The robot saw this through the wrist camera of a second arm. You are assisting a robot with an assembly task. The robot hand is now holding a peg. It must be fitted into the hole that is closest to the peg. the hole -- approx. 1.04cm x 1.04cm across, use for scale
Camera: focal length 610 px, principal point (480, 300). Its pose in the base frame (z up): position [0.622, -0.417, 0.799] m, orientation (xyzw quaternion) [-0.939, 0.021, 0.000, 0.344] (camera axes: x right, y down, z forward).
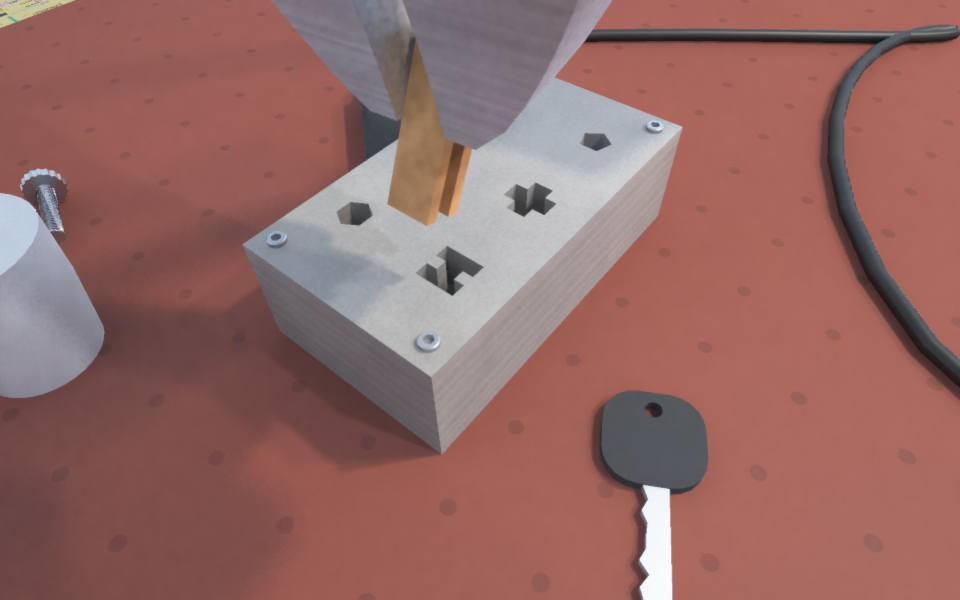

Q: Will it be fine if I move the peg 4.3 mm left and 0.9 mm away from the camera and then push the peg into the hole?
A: Not yet. That move goes the wrong way. Tilt the peg's top 16° left and 14° toward the camera, pivoting on its tip. Turn it 3° clockwise, as seen from its top. Move the peg 4.3 mm right and 0.9 mm away from the camera. Then slide it straight in.
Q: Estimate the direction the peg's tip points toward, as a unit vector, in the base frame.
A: [-0.26, -0.25, -0.93]
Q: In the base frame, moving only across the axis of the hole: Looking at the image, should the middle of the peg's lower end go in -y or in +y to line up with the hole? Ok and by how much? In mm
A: +y, 1.2 mm
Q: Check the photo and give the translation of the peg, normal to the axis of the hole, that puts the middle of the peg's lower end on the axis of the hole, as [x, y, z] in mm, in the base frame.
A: [4.2, 1.2, 0.0]
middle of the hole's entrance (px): (449, 270)
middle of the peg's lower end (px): (422, 208)
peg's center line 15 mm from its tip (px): (438, 133)
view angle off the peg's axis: 64°
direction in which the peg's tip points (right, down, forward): [-0.24, 0.80, 0.54]
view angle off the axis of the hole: 43°
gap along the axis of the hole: 18.5 mm
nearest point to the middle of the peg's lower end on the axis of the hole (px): (444, 203)
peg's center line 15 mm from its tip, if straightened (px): (414, 141)
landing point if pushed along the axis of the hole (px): (429, 275)
